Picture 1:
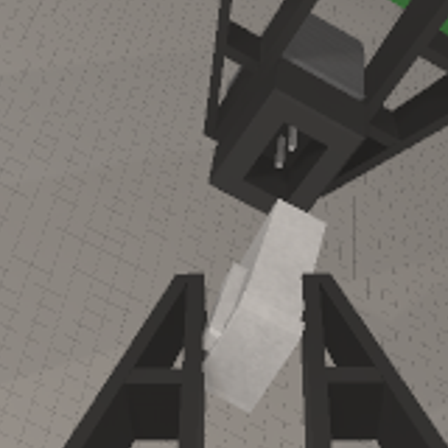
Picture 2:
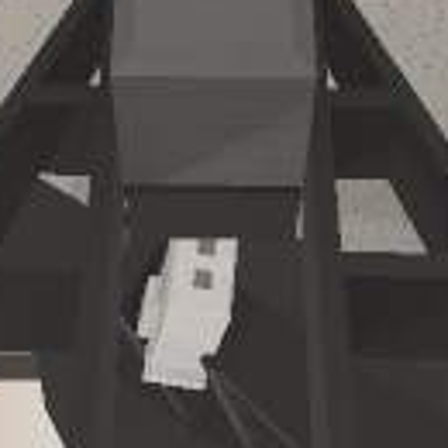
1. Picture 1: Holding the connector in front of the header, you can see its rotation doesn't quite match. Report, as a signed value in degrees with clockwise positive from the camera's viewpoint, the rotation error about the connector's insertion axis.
-6 degrees

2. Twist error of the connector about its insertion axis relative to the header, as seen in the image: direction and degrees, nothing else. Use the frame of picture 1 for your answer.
counterclockwise 6°

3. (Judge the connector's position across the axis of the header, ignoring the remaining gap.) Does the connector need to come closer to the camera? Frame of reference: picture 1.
No.

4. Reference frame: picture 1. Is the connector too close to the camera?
Yes.

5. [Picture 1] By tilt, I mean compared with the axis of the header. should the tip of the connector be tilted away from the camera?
no

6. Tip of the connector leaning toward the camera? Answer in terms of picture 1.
No

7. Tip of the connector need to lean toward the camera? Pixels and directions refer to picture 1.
Yes

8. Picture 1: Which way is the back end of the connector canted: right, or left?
It's canted left.

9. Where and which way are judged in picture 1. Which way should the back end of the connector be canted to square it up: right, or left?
It should be canted right.

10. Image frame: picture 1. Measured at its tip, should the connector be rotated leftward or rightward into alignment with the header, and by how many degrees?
Leftward, 7°

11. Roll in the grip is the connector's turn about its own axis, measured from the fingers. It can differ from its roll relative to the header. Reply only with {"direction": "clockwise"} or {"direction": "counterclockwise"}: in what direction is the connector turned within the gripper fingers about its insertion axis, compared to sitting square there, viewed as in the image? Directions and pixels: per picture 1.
{"direction": "clockwise"}

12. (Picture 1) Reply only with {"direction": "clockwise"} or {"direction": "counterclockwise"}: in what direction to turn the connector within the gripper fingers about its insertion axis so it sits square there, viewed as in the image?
{"direction": "counterclockwise"}

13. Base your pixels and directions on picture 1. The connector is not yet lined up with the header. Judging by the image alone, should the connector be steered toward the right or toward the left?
Toward the left

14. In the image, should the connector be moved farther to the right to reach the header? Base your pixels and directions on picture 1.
No

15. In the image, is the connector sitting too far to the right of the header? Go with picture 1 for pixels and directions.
Yes
